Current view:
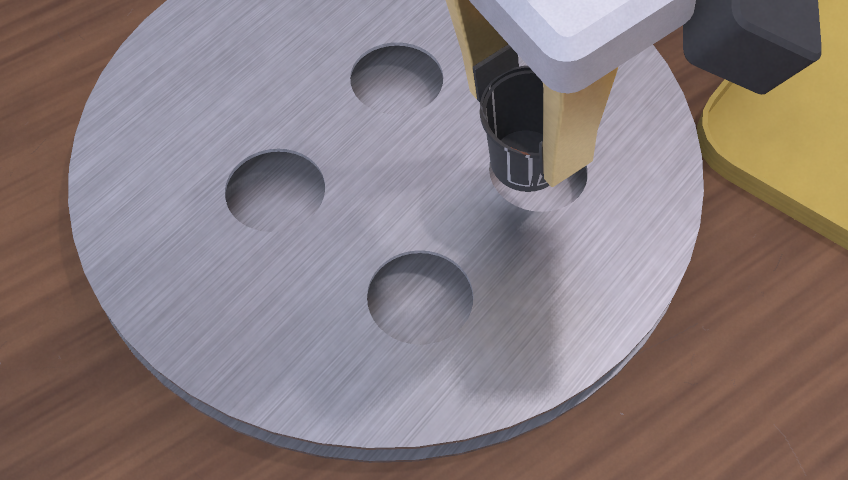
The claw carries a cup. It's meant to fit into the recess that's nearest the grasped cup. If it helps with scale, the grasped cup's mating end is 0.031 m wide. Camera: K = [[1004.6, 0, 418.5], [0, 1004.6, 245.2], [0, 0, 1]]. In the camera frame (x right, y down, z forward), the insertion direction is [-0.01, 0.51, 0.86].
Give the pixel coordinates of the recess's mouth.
(538, 170)

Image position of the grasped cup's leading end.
(526, 160)

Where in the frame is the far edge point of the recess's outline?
(545, 131)

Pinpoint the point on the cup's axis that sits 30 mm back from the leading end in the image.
(532, 120)

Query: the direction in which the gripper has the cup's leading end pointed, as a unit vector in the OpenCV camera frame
[0.02, 0.45, 0.89]

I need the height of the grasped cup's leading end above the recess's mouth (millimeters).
21.0 mm

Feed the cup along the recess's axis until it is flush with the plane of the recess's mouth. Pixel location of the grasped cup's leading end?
(521, 187)

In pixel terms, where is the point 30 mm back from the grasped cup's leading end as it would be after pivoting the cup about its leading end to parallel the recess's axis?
(534, 116)

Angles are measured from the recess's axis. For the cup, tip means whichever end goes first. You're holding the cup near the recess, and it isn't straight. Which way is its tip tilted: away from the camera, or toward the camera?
away

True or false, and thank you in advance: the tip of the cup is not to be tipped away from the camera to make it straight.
True

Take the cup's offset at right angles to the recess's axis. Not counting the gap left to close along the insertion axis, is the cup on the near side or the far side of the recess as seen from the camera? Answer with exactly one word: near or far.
near

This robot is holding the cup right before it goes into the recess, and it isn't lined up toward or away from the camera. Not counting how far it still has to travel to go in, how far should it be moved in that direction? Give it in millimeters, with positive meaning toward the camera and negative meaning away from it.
-11.0 mm

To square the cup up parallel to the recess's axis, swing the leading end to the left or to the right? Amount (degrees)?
Left, 1 degree
